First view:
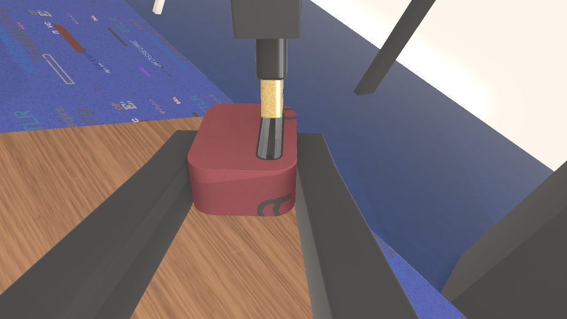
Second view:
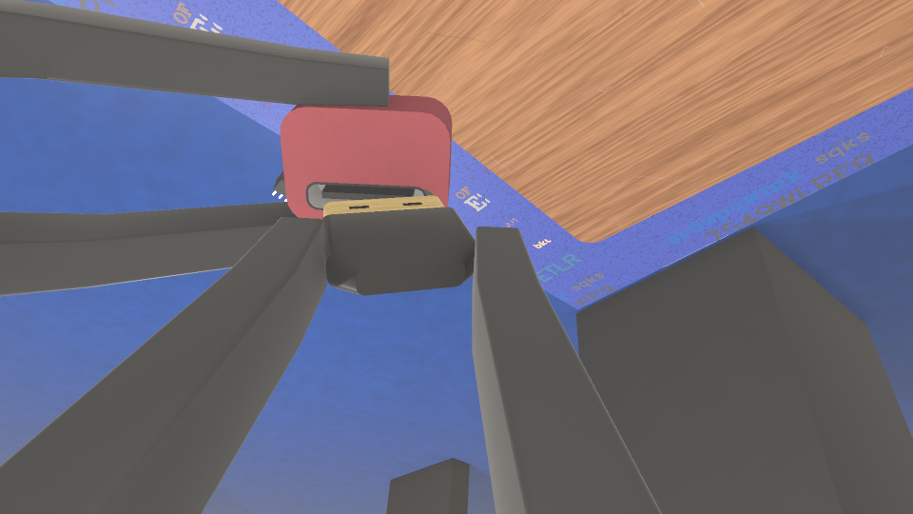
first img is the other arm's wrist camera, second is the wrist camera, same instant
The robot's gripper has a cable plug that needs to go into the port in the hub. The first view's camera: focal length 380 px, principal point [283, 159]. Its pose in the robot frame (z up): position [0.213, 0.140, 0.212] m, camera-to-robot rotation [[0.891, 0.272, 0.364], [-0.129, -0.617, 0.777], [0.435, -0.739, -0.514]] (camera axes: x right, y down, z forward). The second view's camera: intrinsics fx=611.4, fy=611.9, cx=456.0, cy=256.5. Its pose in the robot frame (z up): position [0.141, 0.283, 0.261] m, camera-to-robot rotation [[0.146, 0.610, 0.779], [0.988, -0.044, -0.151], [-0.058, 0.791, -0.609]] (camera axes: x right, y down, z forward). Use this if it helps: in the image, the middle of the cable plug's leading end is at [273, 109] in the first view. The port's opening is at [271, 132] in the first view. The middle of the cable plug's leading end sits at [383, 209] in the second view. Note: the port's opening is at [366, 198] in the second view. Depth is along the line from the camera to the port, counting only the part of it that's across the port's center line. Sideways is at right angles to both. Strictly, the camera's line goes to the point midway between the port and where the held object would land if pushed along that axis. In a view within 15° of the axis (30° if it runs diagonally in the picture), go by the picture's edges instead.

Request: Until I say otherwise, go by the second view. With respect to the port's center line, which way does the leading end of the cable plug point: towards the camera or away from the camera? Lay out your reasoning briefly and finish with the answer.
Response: Leading end at [383, 209]
30 mm back along its center line: [405, 263]
If it were straight, that would be at [363, 266]
The difference has a component of 14.1 px towards the camera
At about 4.25 px/mm, that's 14.1 / 4.25 = 3.3 mm
Its tail end leans asin(3.3 / 30) = 6° that way, so its leading end points away from the camera
=> Away
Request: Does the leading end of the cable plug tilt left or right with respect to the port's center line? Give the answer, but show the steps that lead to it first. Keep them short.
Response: Leading end at [383, 209]
30 mm back along its center line: [405, 263]
If it were straight, that would be at [363, 266]
The difference has a component of 38.1 px right
At about 4.89 px/mm, that's 38.1 / 4.89 = 7.8 mm
Its tail end leans asin(7.8 / 30) = 15° that way, so its leading end points left
=> Left
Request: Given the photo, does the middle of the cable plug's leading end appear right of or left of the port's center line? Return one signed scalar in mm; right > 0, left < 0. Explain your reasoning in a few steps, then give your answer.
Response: Leading end at [383, 209], port at [366, 198]
Gap along the axis ≈ 5.4 mm
Pushed straight in, it lands at [385, 200]
Its miss has a component of 18.9 px right
Scale that way ≈ 3.95 px/mm
Offset = 18.9 / 3.95 = 4.8 mm
=> 4.8
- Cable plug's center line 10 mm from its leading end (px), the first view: [273, 77]
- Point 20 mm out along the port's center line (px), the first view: [271, 70]
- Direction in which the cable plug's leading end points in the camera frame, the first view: [-0.01, 0.96, 0.29]
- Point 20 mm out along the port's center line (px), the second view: [352, 231]
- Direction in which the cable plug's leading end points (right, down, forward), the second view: [-0.26, -0.44, 0.86]
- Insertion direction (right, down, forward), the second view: [0.02, -0.46, 0.89]
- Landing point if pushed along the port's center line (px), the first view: [273, 125]
